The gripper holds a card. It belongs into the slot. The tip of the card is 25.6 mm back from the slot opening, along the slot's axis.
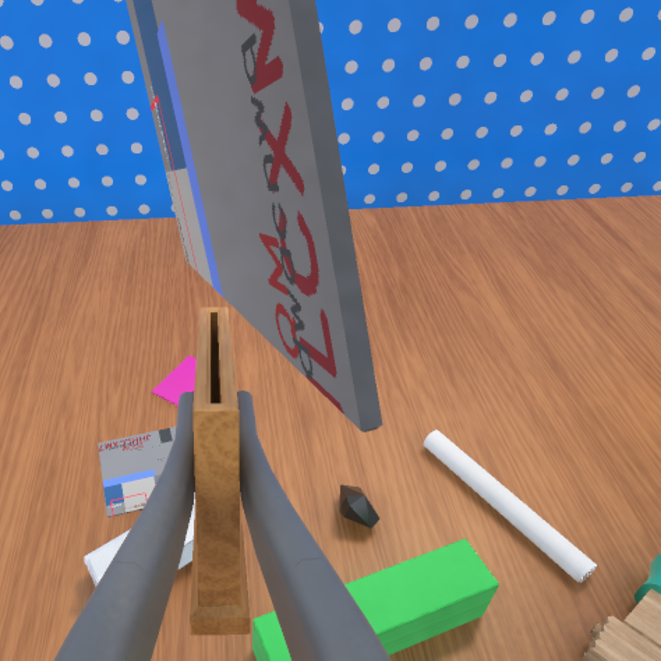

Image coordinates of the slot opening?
(214, 345)
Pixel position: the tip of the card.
(233, 302)
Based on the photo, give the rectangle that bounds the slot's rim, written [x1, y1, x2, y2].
[210, 310, 220, 399]
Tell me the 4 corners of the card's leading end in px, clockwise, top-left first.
(187, 264), (195, 262), (368, 416), (348, 422)
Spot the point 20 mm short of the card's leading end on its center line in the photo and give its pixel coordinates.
(178, 44)
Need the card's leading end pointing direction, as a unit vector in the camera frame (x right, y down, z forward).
[0.21, 0.95, 0.25]
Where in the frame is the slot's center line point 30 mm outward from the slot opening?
(211, 191)
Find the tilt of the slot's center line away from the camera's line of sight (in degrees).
72°
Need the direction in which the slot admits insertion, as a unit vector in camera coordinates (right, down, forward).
[0.02, 0.96, 0.27]
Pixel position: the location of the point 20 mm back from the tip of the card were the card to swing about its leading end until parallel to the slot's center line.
(230, 36)
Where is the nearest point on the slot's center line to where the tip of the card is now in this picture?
(212, 215)
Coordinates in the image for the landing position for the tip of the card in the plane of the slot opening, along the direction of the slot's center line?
(236, 568)
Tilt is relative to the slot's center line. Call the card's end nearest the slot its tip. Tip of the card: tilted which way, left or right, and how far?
11° to the right
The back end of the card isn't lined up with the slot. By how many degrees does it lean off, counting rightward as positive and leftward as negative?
-11°
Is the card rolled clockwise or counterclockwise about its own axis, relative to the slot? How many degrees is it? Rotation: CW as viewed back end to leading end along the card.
Counterclockwise, 10°
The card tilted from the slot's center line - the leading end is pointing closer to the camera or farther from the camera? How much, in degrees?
Closer, 1°
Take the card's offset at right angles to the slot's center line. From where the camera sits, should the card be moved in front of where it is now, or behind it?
behind
